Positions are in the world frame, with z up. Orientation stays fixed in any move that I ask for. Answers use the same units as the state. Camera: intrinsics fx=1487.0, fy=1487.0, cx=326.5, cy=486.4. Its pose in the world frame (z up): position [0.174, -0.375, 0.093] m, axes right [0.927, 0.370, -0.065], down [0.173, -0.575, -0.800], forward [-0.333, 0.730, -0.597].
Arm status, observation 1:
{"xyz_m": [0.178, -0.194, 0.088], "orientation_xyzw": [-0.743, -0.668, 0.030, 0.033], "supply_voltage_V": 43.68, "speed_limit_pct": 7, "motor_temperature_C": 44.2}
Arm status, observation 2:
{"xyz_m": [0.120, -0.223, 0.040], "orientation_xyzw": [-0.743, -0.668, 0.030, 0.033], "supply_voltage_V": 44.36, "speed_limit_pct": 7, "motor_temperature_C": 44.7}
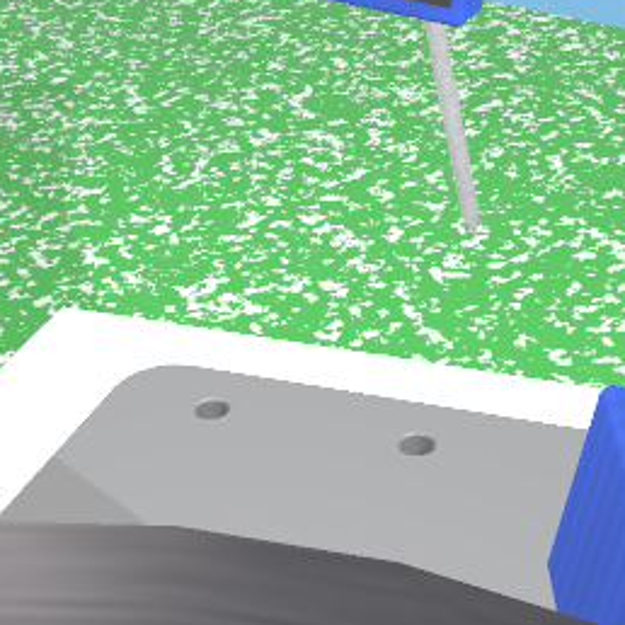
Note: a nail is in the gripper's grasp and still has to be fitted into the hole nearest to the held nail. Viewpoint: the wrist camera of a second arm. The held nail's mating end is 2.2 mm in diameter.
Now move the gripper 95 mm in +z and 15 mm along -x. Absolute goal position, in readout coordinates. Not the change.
[0.105, -0.223, 0.135]
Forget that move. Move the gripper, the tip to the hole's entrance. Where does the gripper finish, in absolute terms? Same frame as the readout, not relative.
[0.115, -0.232, 0.014]
